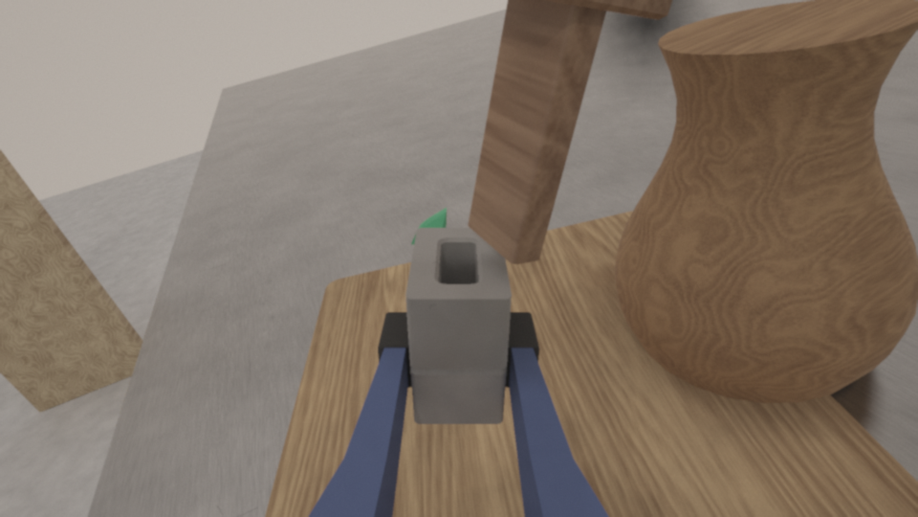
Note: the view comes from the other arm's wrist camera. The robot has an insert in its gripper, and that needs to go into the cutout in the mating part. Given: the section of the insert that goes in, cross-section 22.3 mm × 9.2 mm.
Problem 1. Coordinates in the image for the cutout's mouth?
[458, 258]

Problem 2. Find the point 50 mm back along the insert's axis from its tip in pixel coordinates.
[548, 31]

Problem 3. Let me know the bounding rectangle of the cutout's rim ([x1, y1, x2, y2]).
[438, 239, 479, 281]

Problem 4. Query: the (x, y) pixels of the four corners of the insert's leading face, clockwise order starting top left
[465, 224], [493, 220], [542, 259], [512, 265]

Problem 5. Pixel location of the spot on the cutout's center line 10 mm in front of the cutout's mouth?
[458, 226]

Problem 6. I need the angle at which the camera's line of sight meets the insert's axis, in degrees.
64 degrees

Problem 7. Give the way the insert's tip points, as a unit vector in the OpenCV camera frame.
[-0.15, 0.86, 0.49]

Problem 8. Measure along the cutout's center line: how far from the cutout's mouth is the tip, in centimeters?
0.75 cm

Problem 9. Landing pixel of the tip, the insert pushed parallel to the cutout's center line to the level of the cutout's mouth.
[500, 265]

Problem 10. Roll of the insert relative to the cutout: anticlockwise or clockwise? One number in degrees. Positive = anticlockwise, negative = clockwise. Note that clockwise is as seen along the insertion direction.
30

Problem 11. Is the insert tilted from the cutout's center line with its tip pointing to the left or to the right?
left

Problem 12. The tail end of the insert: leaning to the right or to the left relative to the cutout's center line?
right

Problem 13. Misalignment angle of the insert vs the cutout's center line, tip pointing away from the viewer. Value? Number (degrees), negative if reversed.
-1

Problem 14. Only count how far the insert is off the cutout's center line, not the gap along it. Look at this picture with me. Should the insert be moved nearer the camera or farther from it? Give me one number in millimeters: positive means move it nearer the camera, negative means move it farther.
-3.2 mm

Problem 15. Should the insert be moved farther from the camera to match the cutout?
Yes

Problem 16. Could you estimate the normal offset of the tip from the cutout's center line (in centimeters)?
1.20 cm

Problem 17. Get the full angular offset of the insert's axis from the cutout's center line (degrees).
9 degrees
